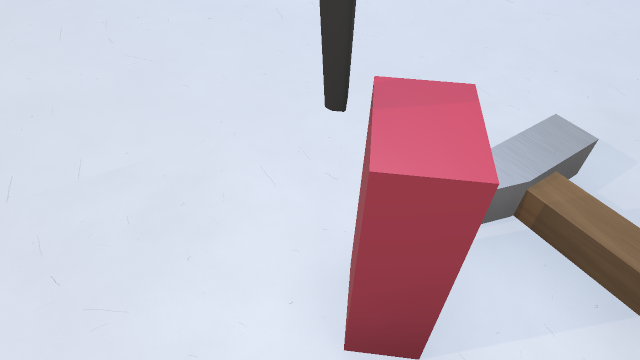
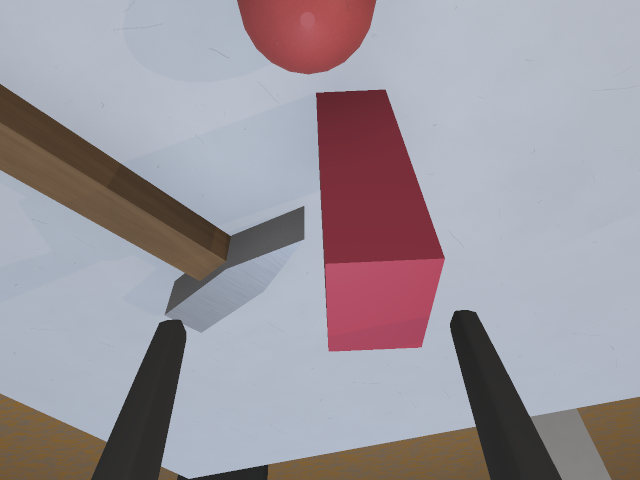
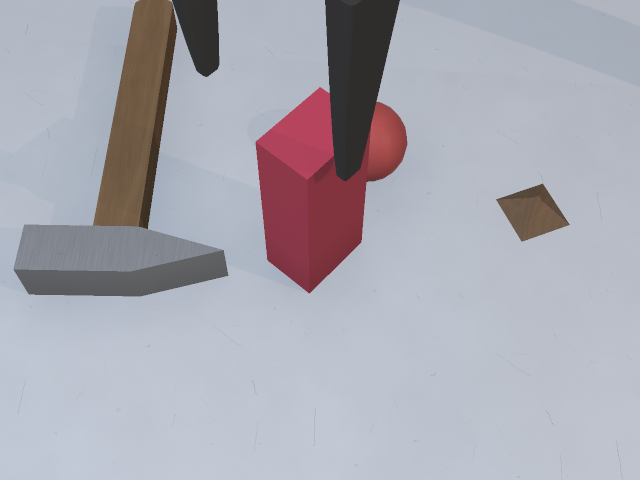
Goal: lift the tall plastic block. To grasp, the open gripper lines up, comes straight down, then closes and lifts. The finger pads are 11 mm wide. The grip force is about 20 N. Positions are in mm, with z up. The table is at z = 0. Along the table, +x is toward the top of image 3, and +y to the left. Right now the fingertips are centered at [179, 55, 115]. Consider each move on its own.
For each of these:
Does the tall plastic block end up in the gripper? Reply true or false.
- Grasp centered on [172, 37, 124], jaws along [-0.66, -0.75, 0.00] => false
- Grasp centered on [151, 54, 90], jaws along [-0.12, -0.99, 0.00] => false
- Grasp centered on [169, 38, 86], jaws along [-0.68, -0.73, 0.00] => true
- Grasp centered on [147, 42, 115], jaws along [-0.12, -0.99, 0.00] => false
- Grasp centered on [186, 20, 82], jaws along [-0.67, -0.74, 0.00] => true
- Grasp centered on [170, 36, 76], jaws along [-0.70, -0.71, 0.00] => true
